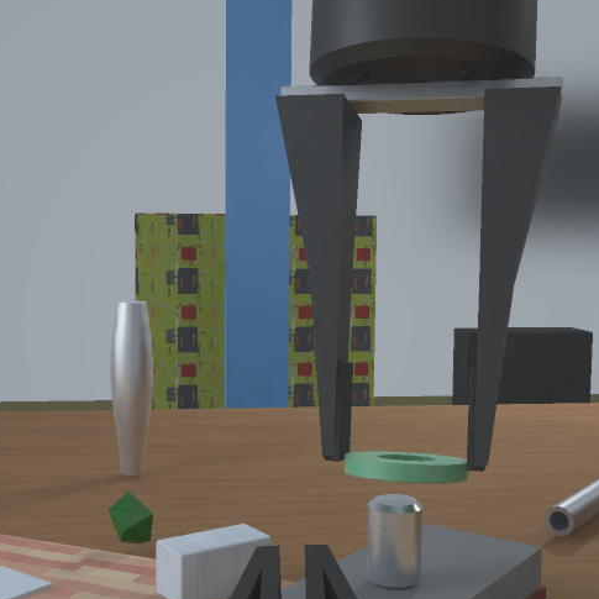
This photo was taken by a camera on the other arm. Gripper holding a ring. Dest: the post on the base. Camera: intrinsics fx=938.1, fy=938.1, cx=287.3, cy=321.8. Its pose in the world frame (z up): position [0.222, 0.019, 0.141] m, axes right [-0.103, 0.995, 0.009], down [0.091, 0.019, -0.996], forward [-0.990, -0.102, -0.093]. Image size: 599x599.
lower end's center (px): x=405, y=475
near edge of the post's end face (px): x=395, y=505
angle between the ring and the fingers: 0.0 degrees
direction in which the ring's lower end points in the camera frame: [-0.04, 1.00, -0.04]
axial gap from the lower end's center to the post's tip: 10.6 mm
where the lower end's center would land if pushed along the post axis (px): x=405, y=506
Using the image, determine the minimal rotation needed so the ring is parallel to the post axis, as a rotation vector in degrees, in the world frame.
[1, 8, 0]
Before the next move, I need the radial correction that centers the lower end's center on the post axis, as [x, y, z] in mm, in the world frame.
[-7.0, -3.2, 0.0]
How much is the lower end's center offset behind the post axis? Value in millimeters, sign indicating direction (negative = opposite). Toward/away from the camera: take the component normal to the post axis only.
-7.0
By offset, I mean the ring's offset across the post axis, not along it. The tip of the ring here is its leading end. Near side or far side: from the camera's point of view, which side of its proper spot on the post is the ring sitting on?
Near side
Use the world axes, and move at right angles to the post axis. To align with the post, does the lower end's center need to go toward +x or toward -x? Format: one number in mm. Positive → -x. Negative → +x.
+7.0
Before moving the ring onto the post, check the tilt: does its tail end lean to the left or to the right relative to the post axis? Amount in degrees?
right, 1.0 degrees
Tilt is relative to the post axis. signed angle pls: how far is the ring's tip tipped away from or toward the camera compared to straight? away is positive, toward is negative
-8.0°
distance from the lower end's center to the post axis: 7.7 mm
